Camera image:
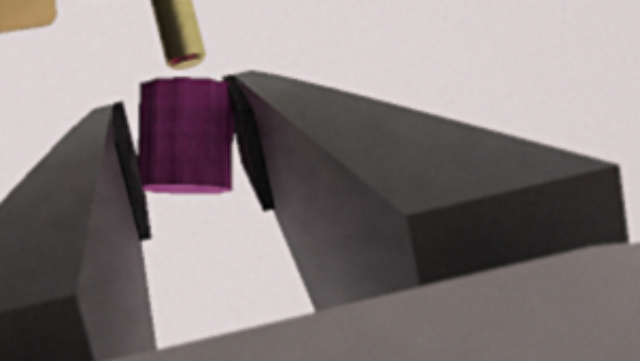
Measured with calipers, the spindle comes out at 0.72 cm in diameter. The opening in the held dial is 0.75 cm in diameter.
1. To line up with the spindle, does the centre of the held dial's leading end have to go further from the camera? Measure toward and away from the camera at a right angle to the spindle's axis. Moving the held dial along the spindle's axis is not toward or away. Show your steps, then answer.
Leading end at (186, 86), spindle at (187, 65)
Gap along the axis ≈ 4.4 mm
Pushed straight on, it lands at (180, 62)
Its miss has a component of 4.4 px nearer to the camera
Scale that way ≈ 1.41 px/mm
Offset = 4.4 / 1.41 = 3.1 mm
Answer: Yes

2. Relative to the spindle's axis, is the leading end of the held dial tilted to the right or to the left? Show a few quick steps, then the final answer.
Leading end at (186, 86)
10 mm back along its center line: (184, 144)
If it were straight, that would be at (200, 142)
The difference has a component of 15.3 px to the left
At about 5.95 px/mm, that's 15.3 / 5.95 = 2.6 mm
Its rear end leans asin(2.6 / 10) = 15° that way, so its leading end points to the right
Answer: Right
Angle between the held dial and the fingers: 66°
